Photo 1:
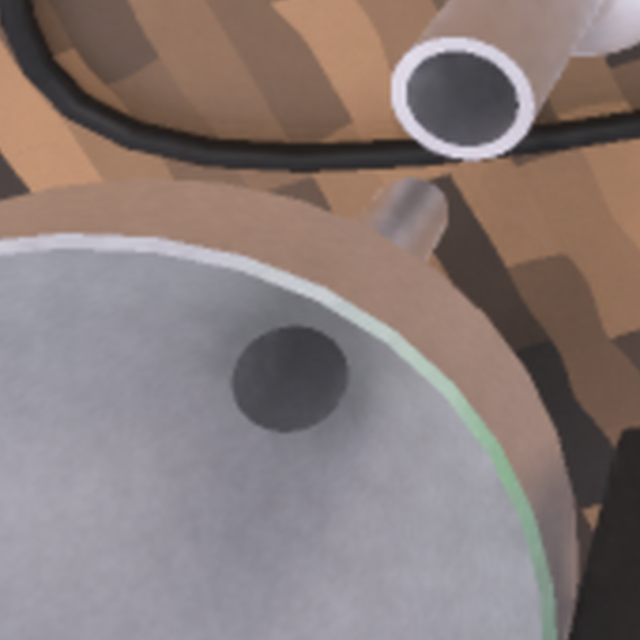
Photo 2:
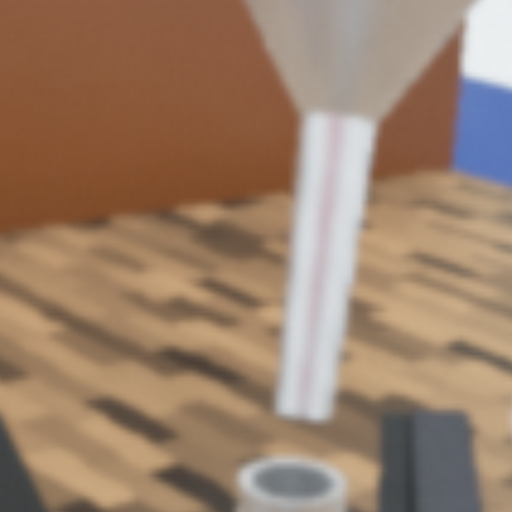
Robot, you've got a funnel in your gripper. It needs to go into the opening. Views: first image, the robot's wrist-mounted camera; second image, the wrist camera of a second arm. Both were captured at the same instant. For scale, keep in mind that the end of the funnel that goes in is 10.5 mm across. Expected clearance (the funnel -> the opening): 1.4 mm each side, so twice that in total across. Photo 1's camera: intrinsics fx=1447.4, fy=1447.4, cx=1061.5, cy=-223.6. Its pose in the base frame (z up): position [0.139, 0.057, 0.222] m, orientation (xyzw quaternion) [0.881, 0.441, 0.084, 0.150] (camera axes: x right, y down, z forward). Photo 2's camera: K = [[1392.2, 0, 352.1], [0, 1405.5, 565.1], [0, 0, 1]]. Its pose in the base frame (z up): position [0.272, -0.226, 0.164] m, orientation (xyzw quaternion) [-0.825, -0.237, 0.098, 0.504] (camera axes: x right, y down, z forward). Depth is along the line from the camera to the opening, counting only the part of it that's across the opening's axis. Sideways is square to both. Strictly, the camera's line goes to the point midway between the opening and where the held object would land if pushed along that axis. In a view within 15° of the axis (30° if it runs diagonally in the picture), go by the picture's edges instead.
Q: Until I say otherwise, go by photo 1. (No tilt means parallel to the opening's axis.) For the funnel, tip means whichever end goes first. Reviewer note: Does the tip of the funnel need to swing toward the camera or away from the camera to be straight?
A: The tip needs to swing 21.0° toward the camera.
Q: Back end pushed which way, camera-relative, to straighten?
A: Away from the camera.
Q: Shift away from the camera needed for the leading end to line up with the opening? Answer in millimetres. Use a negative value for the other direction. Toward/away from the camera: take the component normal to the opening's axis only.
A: -6
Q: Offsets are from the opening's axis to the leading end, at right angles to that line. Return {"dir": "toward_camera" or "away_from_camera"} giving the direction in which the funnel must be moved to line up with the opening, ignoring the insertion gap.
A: {"dir": "toward_camera"}
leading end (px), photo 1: (408, 215)
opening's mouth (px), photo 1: (462, 99)
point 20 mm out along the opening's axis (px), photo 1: (391, 203)
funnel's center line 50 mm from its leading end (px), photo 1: (257, 424)
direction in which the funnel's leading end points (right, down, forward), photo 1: [-0.21, -0.03, 0.98]
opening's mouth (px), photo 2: (292, 481)
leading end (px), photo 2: (302, 416)
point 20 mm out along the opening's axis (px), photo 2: (300, 358)
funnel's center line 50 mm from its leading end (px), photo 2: (345, 63)
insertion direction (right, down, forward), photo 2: [-0.08, 0.88, 0.47]
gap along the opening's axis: 14 mm
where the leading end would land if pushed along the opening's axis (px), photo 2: (297, 499)
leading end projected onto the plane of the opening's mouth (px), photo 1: (454, 145)
